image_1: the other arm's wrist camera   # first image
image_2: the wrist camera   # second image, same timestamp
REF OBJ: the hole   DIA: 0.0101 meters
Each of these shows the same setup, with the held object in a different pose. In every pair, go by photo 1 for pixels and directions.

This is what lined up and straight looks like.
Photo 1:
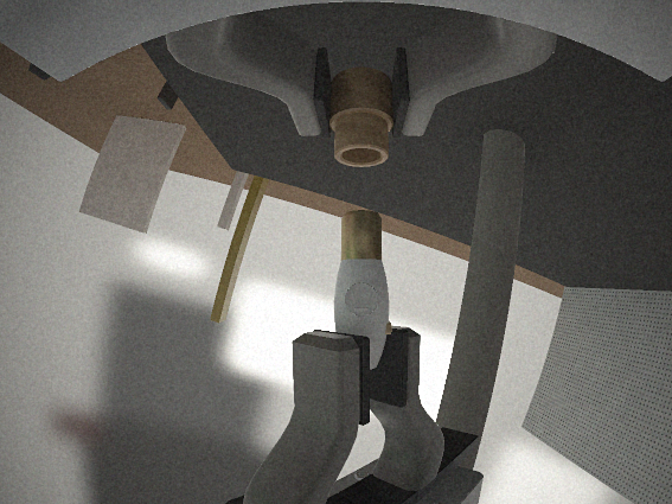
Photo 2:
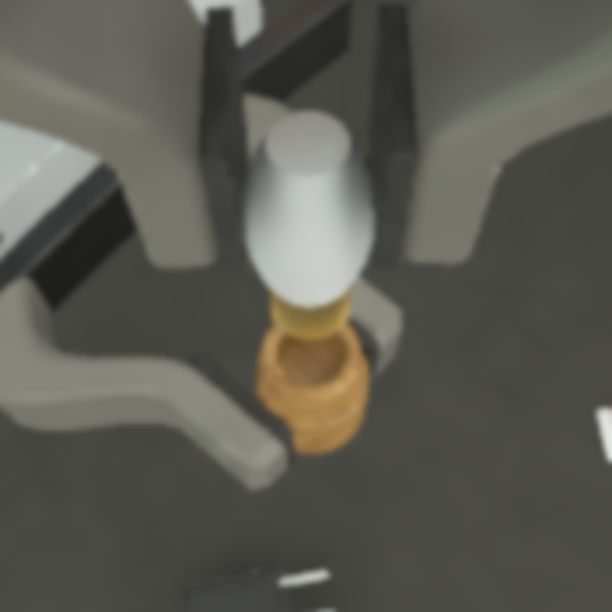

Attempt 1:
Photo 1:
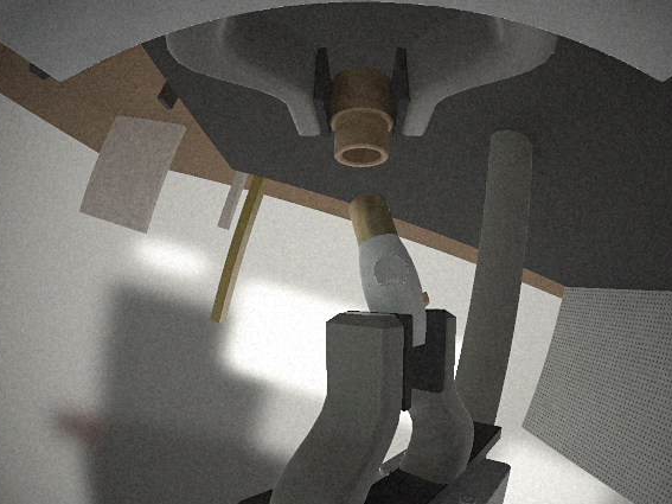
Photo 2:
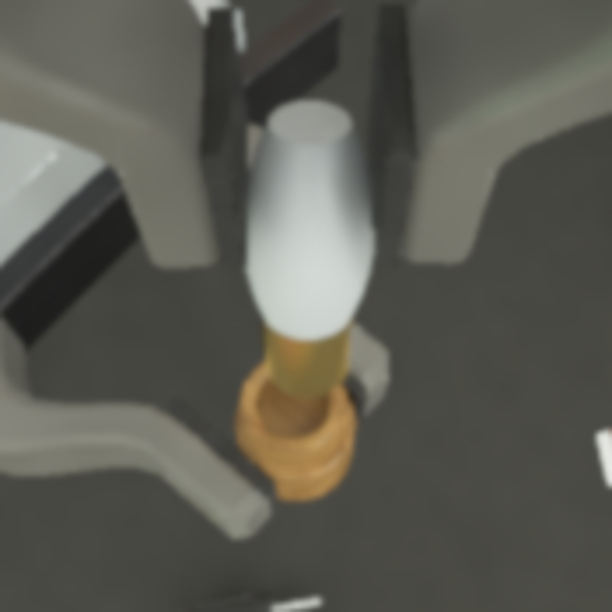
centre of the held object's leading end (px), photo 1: (366, 201)

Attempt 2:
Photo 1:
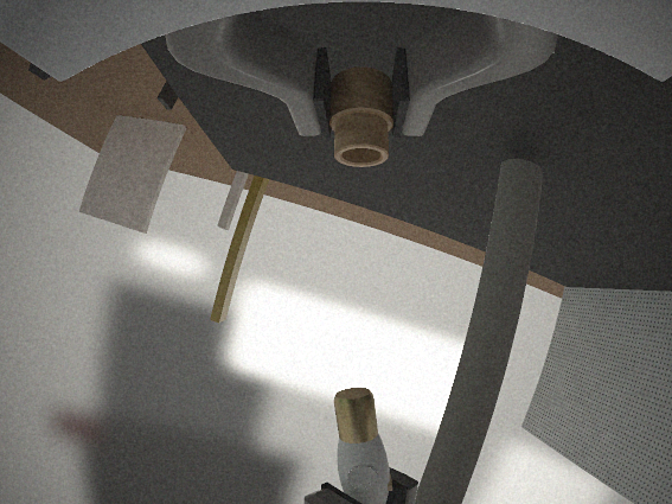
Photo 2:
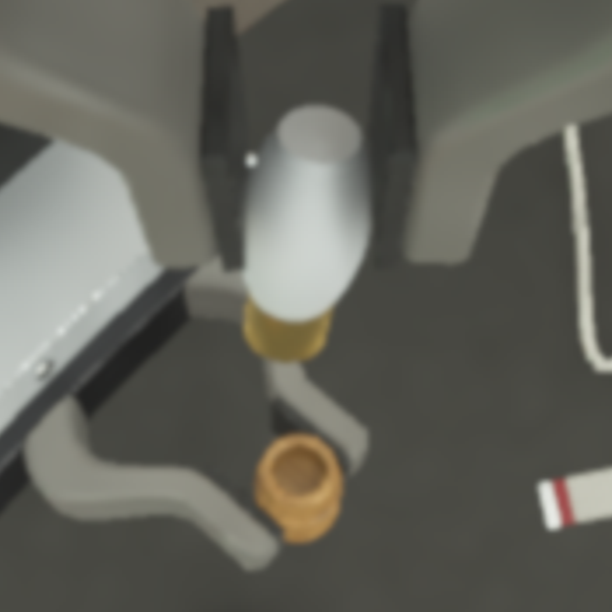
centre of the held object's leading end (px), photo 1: (352, 393)

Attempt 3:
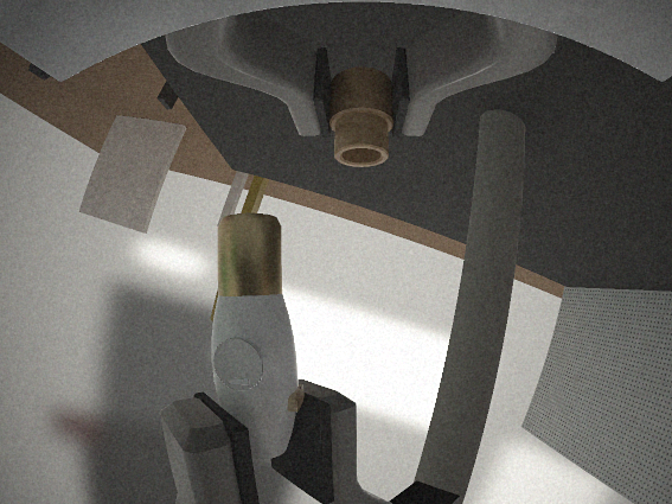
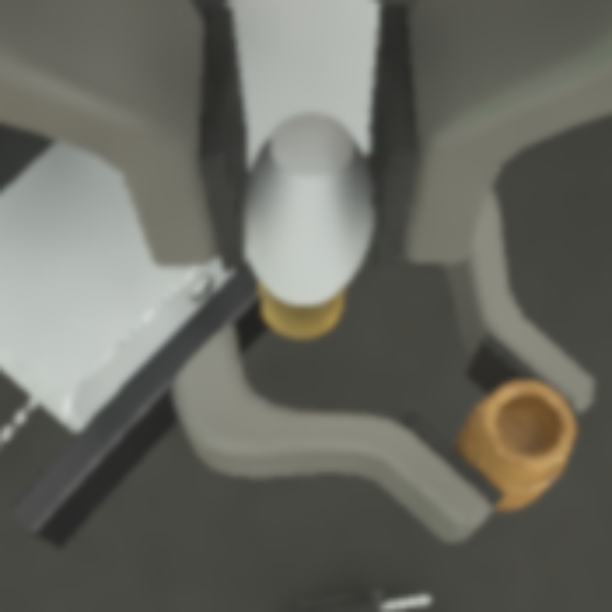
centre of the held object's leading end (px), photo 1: (249, 219)
